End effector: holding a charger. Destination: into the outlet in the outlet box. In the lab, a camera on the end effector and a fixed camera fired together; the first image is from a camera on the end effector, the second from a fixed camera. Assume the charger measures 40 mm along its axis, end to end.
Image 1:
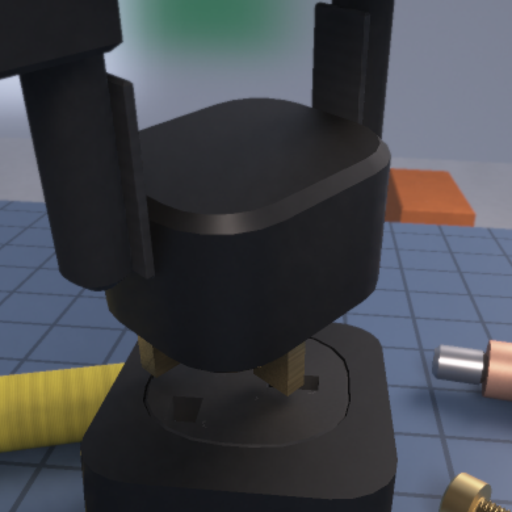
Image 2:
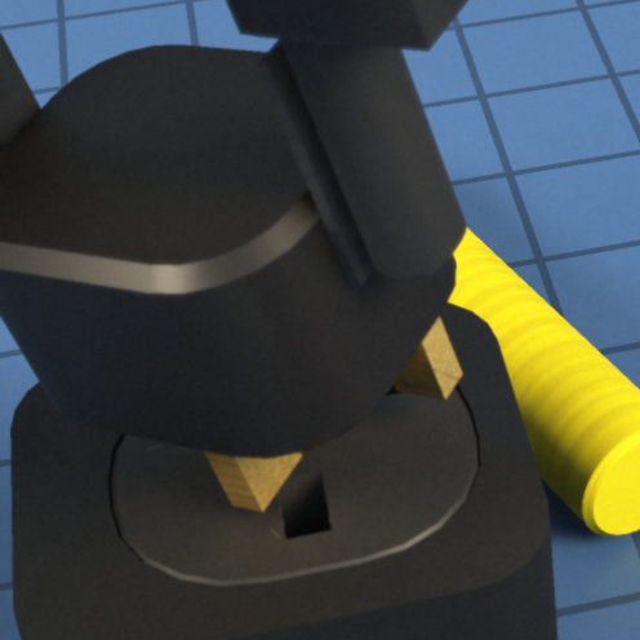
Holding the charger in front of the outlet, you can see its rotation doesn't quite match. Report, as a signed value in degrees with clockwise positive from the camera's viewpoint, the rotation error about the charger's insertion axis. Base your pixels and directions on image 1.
+39.3 degrees
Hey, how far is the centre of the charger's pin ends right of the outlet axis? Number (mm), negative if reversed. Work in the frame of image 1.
-0.6
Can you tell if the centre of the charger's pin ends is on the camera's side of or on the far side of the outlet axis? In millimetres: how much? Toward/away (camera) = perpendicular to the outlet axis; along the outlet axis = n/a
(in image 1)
far side, 1.6 mm
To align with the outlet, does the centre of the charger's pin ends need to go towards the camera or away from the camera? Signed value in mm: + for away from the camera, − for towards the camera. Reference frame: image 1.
-1.6
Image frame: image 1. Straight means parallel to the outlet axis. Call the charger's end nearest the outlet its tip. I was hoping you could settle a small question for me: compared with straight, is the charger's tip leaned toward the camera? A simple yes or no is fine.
No
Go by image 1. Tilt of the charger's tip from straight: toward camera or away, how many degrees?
Away, 11.8°
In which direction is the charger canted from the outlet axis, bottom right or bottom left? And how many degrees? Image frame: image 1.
right, 2.2°
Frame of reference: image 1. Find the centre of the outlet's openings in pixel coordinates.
(250, 378)
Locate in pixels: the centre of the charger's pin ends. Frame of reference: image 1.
(247, 361)
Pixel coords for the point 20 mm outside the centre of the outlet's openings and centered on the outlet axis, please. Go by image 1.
(252, 272)
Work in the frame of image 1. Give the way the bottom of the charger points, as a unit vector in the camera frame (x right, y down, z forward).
[0.00, 0.82, 0.57]
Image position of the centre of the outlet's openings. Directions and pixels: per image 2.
(295, 456)
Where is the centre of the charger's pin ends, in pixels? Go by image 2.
(305, 432)
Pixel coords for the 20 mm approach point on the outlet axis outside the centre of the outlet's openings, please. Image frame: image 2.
(270, 317)
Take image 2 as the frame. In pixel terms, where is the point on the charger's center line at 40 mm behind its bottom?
(167, 147)
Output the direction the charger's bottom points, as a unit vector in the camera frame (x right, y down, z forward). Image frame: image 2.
[0.23, 0.74, 0.63]
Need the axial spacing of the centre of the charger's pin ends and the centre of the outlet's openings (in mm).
2.6 mm
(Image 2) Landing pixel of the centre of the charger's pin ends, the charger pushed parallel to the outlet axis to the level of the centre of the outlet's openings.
(308, 449)
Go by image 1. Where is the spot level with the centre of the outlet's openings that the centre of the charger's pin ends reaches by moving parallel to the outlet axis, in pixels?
(247, 373)
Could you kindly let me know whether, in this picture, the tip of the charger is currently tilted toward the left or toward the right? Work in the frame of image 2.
The tip is tilted toward the right.
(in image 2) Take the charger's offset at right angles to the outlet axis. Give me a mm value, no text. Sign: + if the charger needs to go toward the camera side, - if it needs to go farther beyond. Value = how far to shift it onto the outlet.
0.7
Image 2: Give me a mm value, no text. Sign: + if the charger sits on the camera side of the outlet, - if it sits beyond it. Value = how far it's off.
-0.7
